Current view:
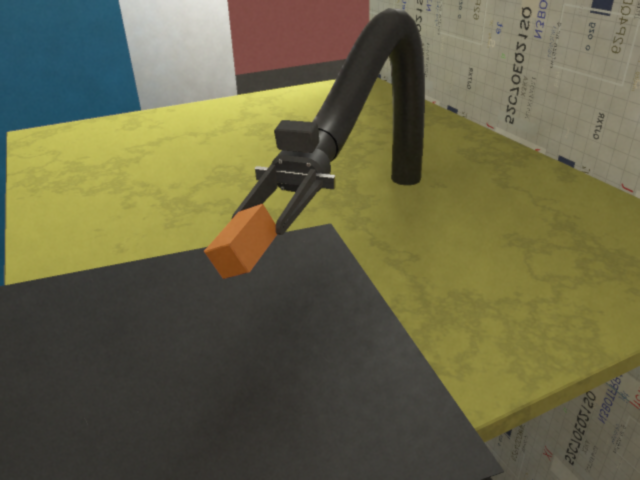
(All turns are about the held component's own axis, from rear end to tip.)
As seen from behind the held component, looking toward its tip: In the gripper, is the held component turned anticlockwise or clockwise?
Clockwise
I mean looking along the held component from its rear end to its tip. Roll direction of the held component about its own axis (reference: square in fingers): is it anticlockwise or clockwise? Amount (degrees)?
27° clockwise
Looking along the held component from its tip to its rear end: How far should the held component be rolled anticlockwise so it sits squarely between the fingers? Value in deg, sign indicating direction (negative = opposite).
-27
